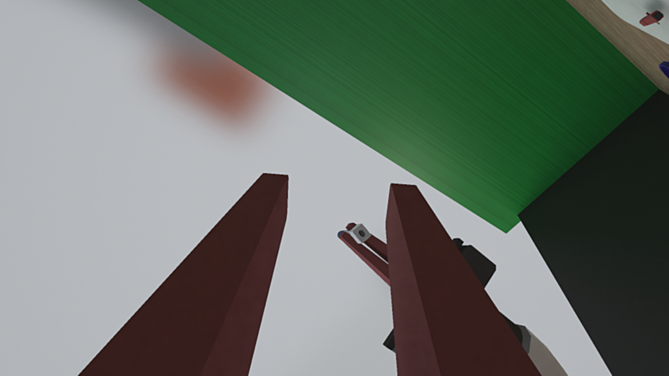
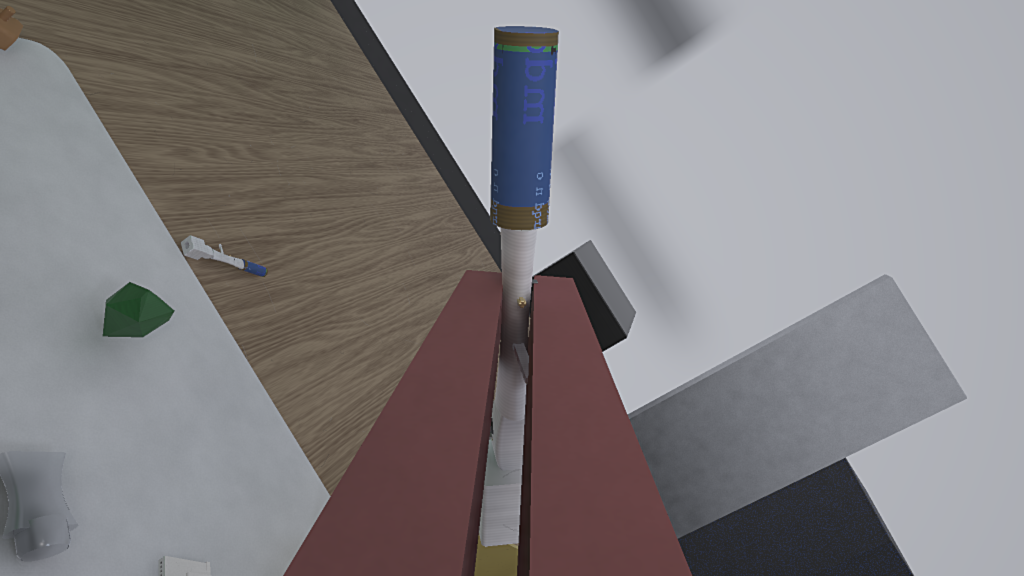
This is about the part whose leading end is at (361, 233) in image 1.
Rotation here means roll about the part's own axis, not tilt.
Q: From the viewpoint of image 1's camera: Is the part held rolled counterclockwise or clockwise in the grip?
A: clockwise
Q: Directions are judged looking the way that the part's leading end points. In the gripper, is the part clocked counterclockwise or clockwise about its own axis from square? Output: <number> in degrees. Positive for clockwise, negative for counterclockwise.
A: -12
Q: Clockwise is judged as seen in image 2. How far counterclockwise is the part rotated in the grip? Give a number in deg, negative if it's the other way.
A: +12
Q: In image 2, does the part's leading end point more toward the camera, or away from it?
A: away
